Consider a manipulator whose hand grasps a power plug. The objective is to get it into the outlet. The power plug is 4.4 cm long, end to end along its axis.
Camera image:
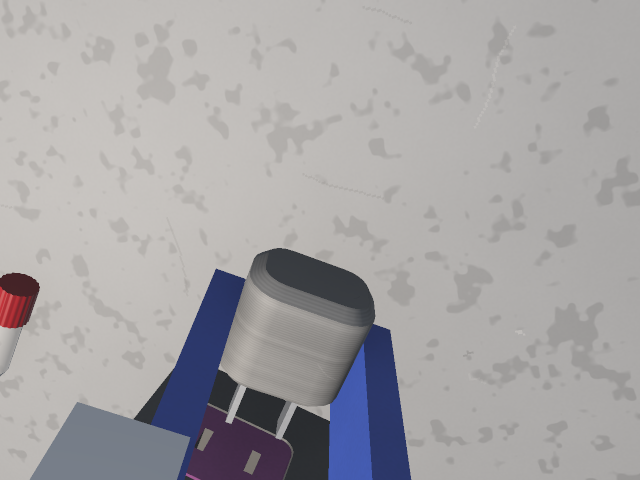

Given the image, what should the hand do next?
Roll the power plug 11 degrees clockwise, as seen from its tail end. Move the power plug 3.2 mm left and 8.0 mm to the near side. Then guide it straight in.
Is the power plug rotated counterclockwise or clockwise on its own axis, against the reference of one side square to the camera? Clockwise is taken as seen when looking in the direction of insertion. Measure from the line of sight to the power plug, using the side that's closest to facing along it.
counterclockwise
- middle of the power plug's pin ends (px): (254,423)
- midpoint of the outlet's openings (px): (228,450)
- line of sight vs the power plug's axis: 49 degrees
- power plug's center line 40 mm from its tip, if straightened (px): (312,290)
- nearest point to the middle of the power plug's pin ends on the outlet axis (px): (232,439)
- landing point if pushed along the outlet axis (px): (249,433)
